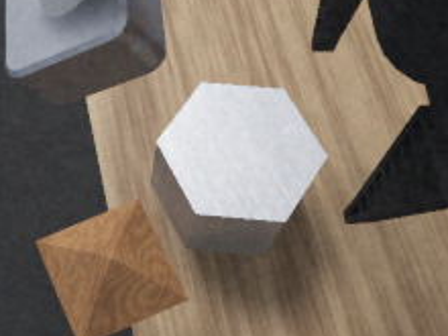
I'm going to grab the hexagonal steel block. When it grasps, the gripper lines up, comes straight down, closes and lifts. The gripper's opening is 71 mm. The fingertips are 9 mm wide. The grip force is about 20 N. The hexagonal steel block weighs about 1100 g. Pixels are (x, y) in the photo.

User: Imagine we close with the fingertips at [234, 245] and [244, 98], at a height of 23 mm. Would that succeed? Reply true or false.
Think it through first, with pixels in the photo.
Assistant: Way in: clear.
The fingers overlap it by 22 mm from their tips.
Width at the pads: 60 mm
Once gripped, the pads press on it head-on.
Weight: about 1100 g
Center of mass: [233, 170], 3 mm horizontally from the middle of where it's gripped
The pads can hold that.
Answer: true
